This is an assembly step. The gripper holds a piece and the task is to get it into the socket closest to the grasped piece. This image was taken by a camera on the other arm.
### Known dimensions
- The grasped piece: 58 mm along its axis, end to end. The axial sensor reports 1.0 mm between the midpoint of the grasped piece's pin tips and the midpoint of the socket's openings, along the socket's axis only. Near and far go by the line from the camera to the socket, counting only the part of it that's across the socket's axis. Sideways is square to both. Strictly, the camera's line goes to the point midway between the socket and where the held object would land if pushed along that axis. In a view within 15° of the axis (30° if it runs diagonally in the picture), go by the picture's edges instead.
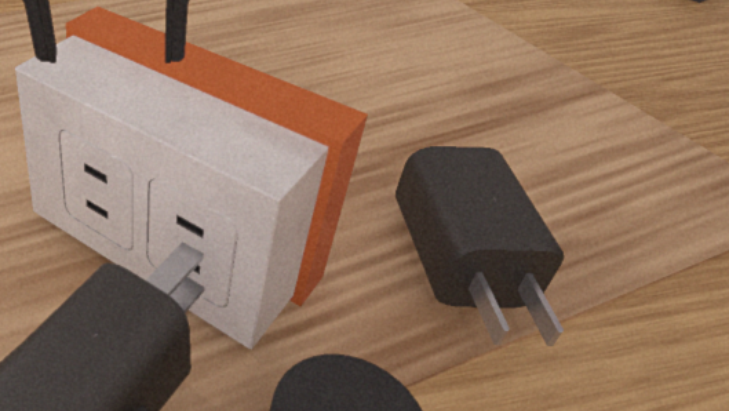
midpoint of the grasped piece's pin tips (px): x=194, y=265
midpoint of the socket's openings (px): x=188, y=245
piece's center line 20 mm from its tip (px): x=142, y=323
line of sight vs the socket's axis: 55°
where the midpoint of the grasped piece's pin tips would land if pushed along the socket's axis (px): x=196, y=263
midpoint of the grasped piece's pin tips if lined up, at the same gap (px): x=185, y=247
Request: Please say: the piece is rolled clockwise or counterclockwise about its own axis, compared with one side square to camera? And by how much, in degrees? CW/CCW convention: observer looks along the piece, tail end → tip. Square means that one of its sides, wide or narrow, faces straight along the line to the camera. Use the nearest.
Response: 25° counterclockwise
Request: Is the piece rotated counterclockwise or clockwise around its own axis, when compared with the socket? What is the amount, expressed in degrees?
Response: 2° counterclockwise
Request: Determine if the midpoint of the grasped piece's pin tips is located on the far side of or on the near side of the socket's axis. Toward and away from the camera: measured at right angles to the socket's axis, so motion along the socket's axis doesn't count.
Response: far side
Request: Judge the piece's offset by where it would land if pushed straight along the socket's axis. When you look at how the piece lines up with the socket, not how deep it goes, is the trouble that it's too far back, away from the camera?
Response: Yes
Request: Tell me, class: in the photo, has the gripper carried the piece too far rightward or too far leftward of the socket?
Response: It has carried it too far rightward.
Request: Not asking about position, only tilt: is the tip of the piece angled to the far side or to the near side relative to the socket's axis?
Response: near side
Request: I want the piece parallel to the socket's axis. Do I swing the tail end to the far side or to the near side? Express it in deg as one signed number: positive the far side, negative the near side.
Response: -4
